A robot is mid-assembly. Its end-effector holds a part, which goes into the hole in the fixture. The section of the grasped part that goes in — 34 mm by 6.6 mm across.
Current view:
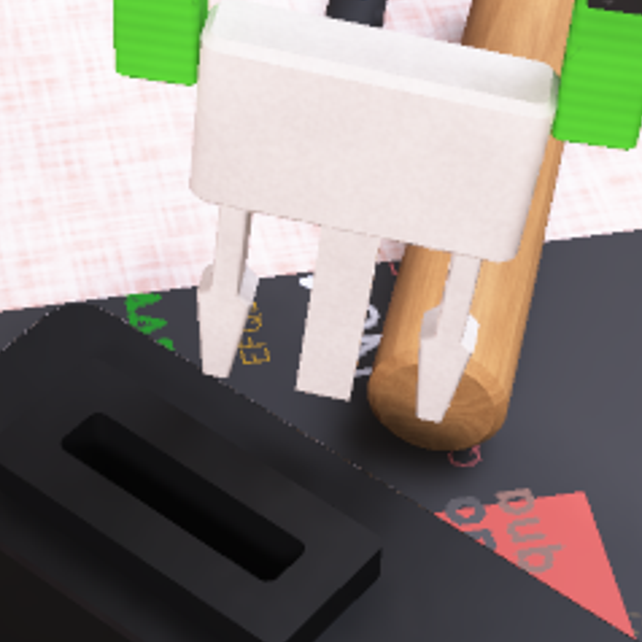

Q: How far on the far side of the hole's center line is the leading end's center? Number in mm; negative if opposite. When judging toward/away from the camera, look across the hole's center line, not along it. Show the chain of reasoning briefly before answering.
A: Leading end at (325, 380), hole at (180, 494)
Gap along the axis ≈ 5.8 mm
Pushed straight in, it lands at (324, 413)
Its miss has a component of 80.0 px further from the camera
Scale that way ≈ 6.0 px/mm
Offset = 80.0 / 6.0 = 13.3 mm
Final answer: +13.3
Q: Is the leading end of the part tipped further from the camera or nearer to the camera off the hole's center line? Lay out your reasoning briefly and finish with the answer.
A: If it were straight, the part would be seen about 44° from end-on
It's seen about 48° from end-on
Its top leans 48 - 44 = 4° further from the camera, so its leading end points nearer to the camera
Final answer: Nearer
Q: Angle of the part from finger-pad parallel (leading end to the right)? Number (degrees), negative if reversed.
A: -4
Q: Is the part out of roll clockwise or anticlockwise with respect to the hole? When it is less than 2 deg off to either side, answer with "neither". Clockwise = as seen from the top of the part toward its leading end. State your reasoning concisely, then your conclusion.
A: Across its leading end, its midline runs from (206, 355) to (445, 405)
Matched to the hole, that would run from (233, 319) to (422, 443)
So it's rolled about 30° anticlockwise
Final answer: Anticlockwise
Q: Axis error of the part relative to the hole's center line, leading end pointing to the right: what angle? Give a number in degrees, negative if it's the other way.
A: -6
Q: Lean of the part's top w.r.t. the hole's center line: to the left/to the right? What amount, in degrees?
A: 6 deg right
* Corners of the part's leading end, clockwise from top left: (211, 338), (448, 387), (442, 423), (201, 373)
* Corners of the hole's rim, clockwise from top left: (55, 444), (97, 408), (310, 546), (269, 586)
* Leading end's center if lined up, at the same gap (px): (178, 463)
